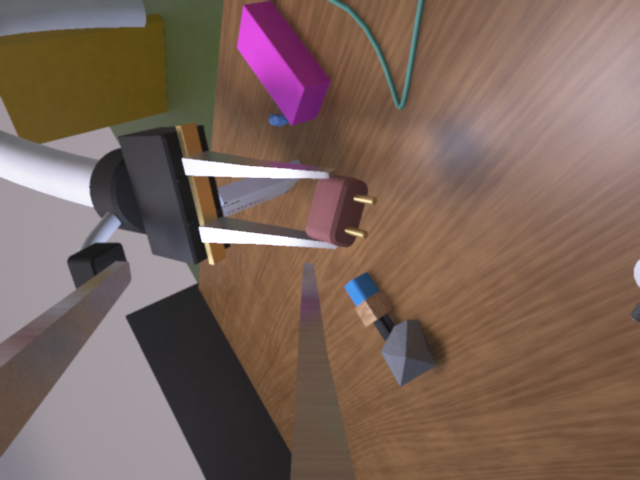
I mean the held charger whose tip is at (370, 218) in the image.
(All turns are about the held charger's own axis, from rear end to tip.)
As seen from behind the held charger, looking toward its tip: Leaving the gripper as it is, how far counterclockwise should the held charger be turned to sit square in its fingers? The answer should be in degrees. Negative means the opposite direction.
-29

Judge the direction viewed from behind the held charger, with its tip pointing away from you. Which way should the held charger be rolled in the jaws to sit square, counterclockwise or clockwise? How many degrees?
29° clockwise
